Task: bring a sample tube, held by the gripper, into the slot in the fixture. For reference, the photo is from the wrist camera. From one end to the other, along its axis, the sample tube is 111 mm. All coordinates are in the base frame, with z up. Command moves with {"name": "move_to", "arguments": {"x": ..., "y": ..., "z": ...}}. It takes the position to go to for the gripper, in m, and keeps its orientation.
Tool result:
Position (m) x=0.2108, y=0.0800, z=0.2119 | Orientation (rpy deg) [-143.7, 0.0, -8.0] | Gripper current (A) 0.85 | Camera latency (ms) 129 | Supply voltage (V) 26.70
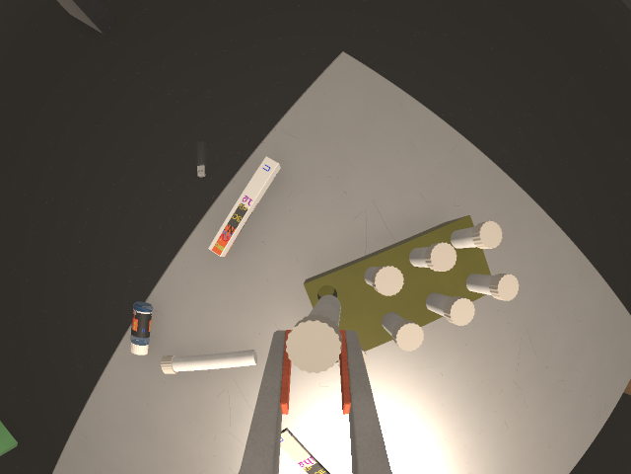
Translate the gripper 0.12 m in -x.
{"name": "move_to", "arguments": {"x": 0.0908, "y": 0.0800, "z": 0.2119}}
